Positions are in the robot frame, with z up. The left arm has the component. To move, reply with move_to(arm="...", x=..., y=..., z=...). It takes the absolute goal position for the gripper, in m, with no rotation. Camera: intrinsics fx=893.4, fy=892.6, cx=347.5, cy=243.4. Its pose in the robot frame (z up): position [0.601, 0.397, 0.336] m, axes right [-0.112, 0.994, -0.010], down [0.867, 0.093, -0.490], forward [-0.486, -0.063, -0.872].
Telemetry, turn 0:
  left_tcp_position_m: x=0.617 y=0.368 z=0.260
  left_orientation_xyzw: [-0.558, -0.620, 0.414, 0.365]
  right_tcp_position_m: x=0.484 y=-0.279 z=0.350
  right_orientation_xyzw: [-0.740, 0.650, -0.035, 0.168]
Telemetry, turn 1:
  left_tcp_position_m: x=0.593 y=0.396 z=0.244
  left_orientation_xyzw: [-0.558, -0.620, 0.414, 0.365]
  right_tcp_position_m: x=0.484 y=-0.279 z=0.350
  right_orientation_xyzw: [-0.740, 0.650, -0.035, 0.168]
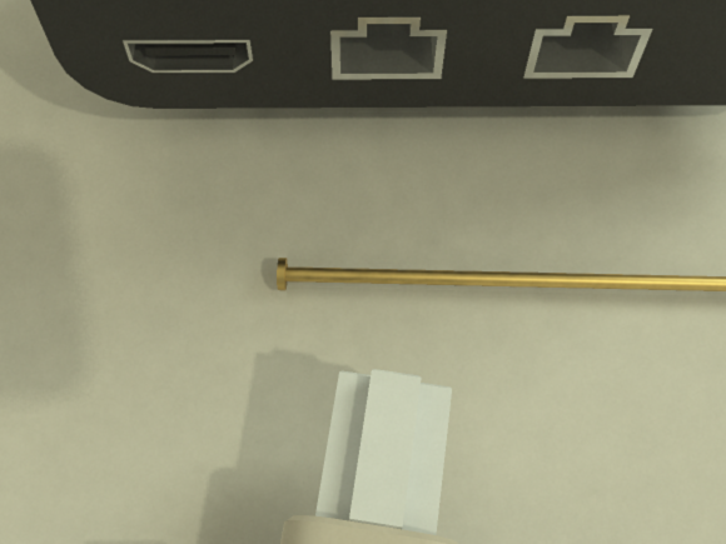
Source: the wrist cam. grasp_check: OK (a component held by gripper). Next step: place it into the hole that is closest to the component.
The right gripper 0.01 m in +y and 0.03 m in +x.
move_to(arm="right", x=0.514, y=-0.269, z=0.350)
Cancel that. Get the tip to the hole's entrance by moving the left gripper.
move_to(arm="left", x=0.552, y=0.391, z=0.248)
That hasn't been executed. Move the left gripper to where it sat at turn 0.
move_to(arm="left", x=0.617, y=0.368, z=0.260)
